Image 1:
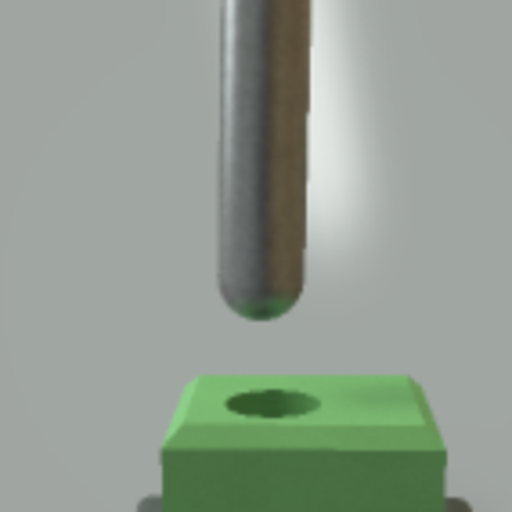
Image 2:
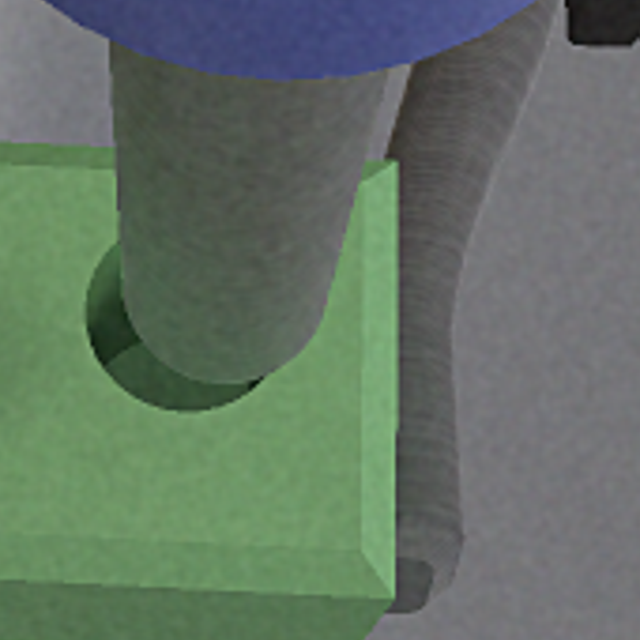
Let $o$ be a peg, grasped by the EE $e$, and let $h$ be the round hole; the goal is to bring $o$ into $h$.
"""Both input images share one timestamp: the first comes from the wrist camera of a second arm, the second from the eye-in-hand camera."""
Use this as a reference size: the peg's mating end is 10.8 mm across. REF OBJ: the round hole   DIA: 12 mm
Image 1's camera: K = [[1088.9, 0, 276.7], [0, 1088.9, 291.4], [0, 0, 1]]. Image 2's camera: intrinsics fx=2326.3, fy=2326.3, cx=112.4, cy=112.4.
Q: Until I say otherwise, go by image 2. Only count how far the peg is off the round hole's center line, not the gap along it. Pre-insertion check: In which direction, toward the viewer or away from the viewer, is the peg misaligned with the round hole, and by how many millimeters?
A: Toward the viewer, 2.2 mm
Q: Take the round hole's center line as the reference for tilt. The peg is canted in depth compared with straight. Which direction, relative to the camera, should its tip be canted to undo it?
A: Toward the camera
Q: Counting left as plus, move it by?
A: 1.9 mm
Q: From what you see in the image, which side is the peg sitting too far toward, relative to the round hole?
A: The right
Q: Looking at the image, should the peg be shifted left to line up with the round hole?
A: Yes
